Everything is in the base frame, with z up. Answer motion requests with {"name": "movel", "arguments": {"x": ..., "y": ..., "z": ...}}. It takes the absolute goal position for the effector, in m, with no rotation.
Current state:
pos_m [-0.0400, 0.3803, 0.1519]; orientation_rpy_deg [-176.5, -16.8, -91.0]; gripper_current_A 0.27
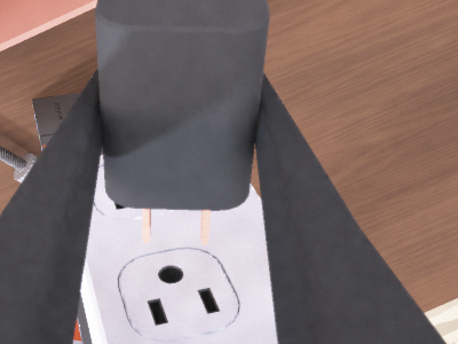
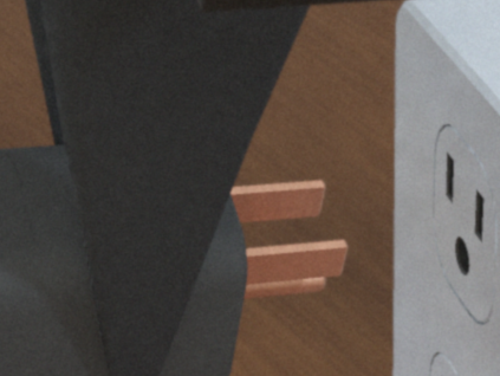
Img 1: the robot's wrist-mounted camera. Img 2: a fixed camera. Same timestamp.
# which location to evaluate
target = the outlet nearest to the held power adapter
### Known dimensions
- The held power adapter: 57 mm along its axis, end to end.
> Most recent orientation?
[-176.5, -16.8, -91.0]
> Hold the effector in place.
{"name": "movel", "arguments": {"x": -0.0400, "y": 0.3803, "z": 0.1519}}
